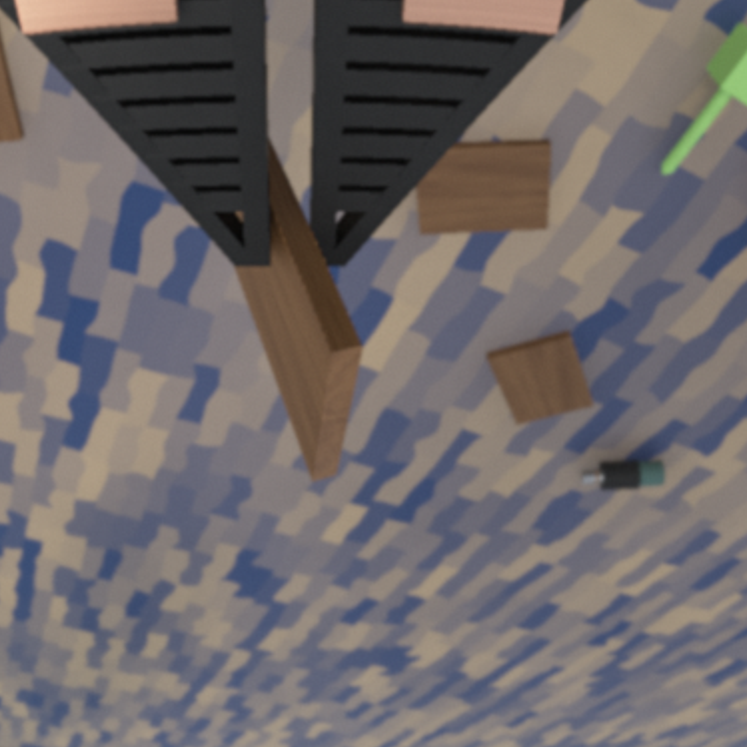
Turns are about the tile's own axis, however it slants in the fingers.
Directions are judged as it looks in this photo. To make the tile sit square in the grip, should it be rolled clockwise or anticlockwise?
clockwise
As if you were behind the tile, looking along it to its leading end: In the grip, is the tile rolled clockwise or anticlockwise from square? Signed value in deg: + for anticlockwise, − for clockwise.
18
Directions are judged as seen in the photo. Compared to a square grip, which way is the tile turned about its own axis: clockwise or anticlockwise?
anticlockwise
